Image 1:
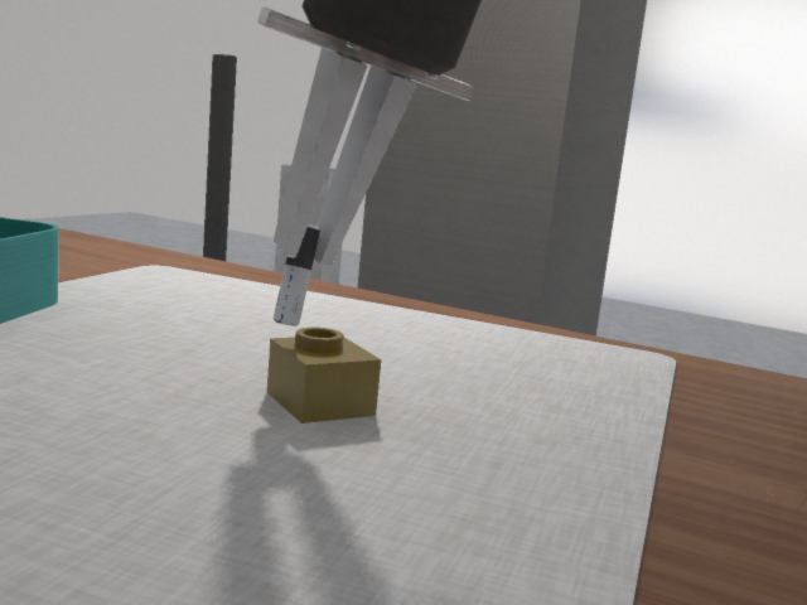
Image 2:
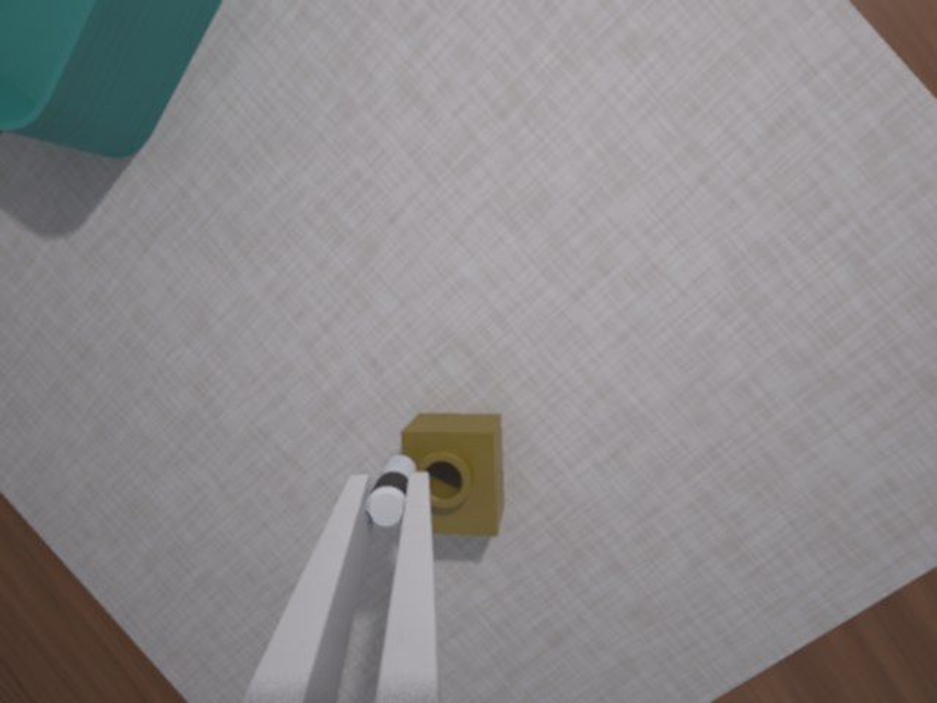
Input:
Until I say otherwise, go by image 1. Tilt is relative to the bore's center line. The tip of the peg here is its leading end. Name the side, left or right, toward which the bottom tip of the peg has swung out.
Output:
left
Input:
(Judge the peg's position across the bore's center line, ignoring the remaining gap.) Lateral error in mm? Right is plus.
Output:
-14.6 mm
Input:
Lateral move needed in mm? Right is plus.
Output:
14.6 mm
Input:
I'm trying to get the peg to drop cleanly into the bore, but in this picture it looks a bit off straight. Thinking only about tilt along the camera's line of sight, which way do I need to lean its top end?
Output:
Toward the camera
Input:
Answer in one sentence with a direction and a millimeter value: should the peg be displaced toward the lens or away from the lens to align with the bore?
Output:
It should be displaced 1.5 mm away from the lens.
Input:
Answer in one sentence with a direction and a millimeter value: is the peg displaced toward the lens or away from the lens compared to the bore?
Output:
It is displaced 1.5 mm toward the lens.
